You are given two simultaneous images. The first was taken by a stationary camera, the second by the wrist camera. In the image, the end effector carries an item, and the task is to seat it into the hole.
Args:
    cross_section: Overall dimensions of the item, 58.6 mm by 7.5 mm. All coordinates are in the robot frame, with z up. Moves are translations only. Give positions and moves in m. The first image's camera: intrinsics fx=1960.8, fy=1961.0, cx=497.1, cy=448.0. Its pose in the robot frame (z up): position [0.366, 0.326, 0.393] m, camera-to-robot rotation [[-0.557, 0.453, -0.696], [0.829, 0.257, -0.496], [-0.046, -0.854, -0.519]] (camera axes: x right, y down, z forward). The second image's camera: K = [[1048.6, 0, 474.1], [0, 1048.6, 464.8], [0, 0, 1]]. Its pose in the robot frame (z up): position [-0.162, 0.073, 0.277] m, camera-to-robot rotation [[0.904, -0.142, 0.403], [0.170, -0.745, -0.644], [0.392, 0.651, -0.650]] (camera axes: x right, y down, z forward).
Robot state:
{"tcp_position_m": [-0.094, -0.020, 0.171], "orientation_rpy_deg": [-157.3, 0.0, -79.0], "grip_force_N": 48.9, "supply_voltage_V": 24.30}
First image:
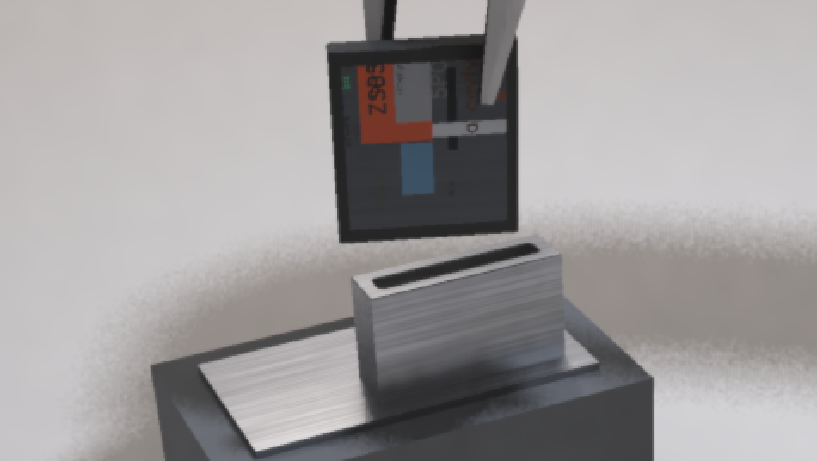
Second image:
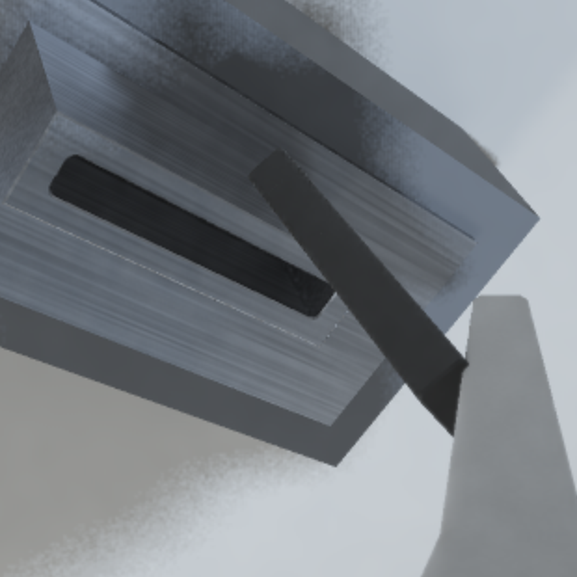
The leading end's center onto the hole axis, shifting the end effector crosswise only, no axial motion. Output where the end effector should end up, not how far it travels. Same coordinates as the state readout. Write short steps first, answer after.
Now at [-0.094, -0.020, 0.171]
Move by [-0.023, -0.006, 0.000]
x: -0.094 - 0.023 = -0.117
y: -0.020 - 0.006 = -0.026
z: 0.171 + 0.000 = 0.171
Answer: [-0.117, -0.026, 0.171]
